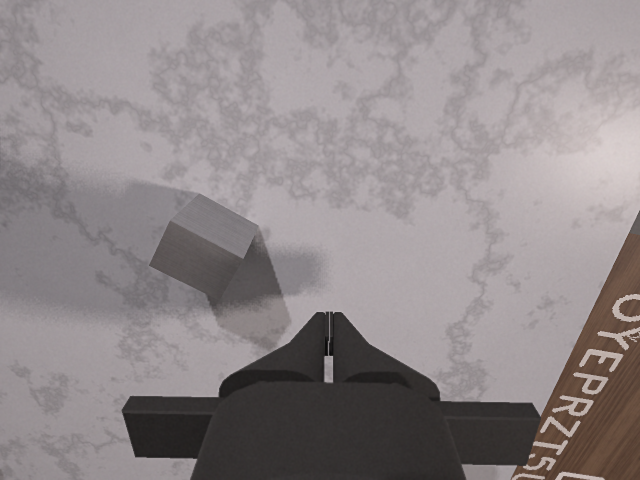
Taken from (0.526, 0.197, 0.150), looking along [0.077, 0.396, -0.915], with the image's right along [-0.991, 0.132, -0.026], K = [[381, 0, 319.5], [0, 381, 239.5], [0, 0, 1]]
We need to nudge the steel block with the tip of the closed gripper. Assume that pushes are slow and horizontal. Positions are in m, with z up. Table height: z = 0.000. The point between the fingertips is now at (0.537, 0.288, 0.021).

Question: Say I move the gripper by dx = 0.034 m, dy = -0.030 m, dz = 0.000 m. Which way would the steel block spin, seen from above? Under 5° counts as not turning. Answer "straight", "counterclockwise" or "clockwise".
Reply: straight

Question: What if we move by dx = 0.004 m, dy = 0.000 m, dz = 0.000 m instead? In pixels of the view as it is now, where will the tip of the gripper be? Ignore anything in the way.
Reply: (318, 321)

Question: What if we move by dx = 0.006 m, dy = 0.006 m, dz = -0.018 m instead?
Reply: (318, 308)

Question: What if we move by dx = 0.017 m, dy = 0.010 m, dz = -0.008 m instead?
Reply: (294, 333)
